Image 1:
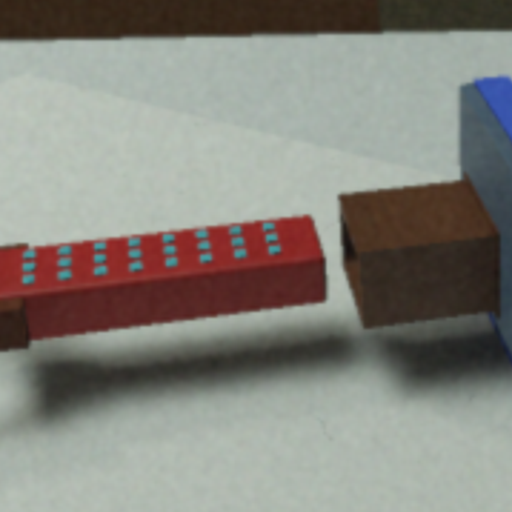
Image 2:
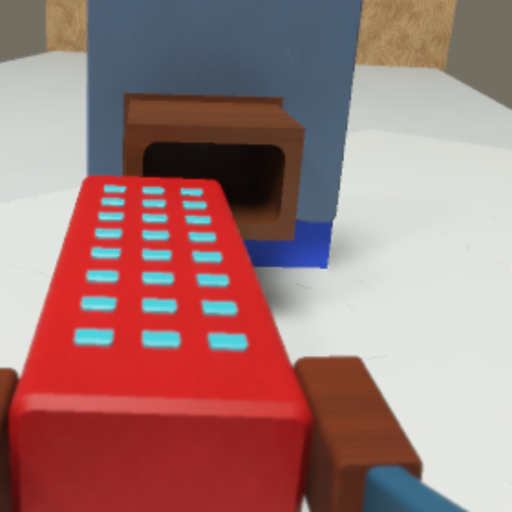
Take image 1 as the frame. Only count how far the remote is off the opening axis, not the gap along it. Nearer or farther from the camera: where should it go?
nearer

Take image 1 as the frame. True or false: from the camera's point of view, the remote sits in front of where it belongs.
False

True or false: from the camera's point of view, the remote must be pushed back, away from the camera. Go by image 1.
False

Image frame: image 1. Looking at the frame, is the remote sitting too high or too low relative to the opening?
Too high
